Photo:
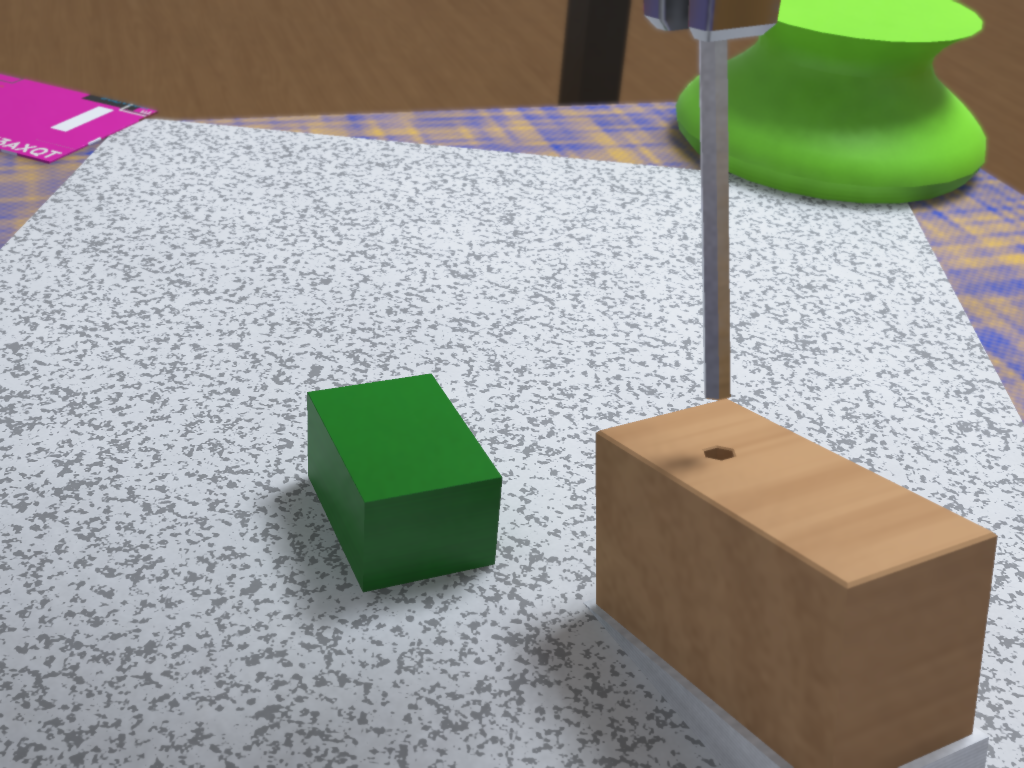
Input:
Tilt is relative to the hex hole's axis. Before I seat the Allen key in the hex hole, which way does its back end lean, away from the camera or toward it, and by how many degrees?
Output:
Away from the camera, by 7 degrees.

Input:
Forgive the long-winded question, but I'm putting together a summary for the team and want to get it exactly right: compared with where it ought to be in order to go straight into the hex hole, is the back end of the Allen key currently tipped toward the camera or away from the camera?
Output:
Away

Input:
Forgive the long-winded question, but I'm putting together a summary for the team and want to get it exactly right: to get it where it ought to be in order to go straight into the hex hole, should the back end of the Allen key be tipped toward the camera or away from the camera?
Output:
Toward

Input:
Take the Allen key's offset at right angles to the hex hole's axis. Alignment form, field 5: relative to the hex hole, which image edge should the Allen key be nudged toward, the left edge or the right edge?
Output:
Right edge

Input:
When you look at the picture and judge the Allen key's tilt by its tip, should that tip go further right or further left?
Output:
The tip should go further left.
